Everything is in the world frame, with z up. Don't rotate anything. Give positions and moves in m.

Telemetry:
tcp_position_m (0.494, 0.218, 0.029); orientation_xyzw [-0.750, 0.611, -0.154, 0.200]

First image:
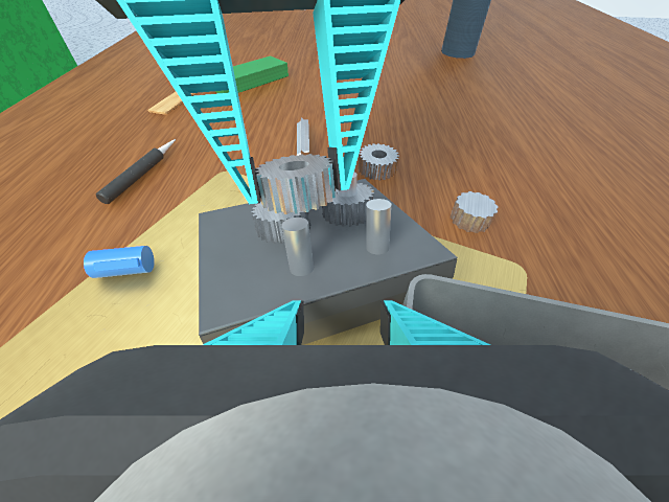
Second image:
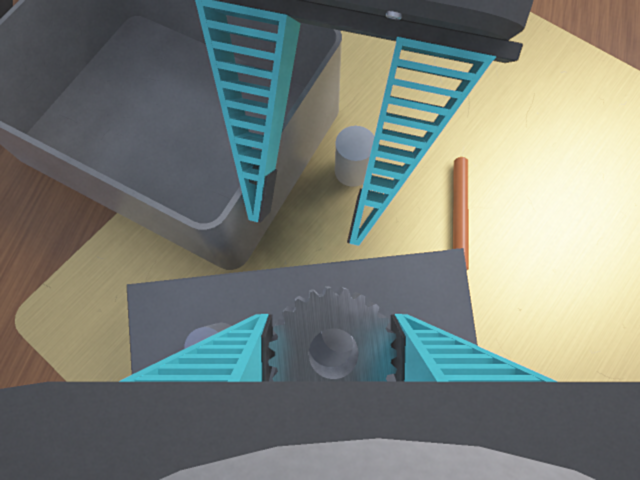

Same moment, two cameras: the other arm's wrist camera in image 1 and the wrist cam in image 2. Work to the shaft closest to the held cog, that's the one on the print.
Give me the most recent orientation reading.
[-0.750, 0.611, -0.154, 0.200]
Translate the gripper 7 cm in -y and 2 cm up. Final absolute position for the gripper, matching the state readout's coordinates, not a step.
(0.494, 0.148, 0.049)
